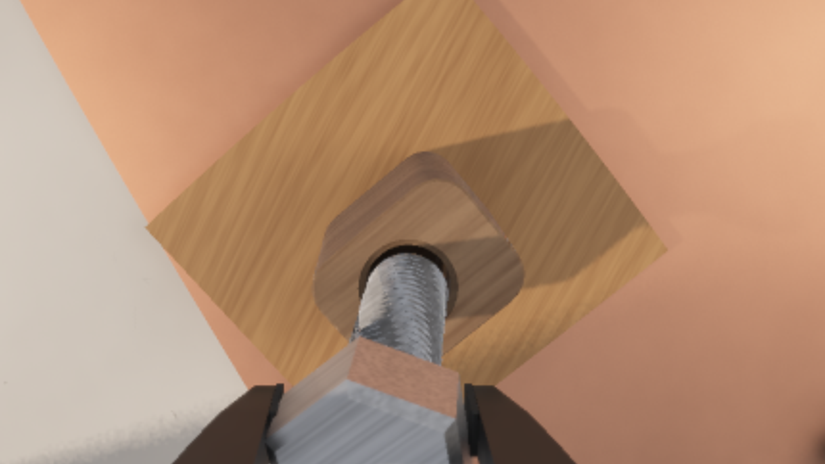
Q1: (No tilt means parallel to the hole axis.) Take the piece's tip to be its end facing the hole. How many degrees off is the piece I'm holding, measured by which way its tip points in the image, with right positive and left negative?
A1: 6°
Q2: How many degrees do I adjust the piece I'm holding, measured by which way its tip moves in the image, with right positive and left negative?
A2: -6°
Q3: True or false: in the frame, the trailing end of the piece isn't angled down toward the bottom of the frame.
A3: False
